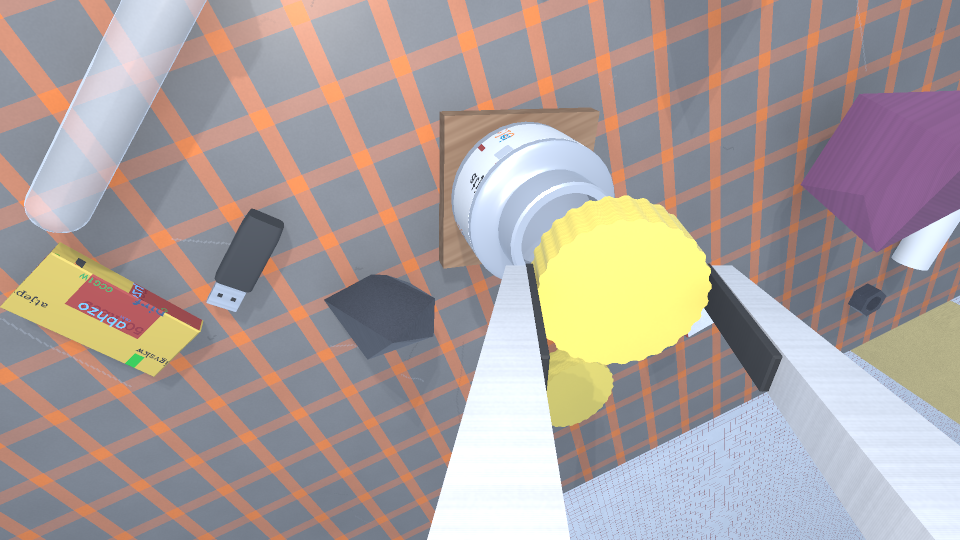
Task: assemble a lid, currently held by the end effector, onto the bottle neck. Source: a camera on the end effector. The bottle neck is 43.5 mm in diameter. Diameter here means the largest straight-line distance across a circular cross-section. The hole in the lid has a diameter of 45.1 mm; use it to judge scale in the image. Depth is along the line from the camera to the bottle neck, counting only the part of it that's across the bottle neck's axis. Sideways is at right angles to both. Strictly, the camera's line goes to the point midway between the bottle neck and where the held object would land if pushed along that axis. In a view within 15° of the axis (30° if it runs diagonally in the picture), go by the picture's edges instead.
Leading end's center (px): (609, 269)
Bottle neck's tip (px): (566, 238)
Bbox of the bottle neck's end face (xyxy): [513, 185, 615, 286]
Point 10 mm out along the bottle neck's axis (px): (578, 250)
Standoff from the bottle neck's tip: 31.3 mm
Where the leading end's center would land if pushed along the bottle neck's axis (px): (565, 228)

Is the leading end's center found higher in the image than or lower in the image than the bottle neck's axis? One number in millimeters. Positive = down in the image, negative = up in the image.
-2.4

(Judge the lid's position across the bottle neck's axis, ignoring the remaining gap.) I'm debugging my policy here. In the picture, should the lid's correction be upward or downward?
Downward

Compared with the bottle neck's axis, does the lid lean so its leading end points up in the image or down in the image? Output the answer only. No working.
Up

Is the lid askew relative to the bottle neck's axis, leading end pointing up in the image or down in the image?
Up

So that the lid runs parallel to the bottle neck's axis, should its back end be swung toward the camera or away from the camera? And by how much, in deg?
Away, 13°

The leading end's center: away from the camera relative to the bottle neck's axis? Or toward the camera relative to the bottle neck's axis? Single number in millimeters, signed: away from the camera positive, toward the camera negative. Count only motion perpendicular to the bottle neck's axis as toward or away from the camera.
-3.7

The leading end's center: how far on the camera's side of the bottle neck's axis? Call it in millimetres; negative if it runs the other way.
+3.7
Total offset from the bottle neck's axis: 4.4 mm
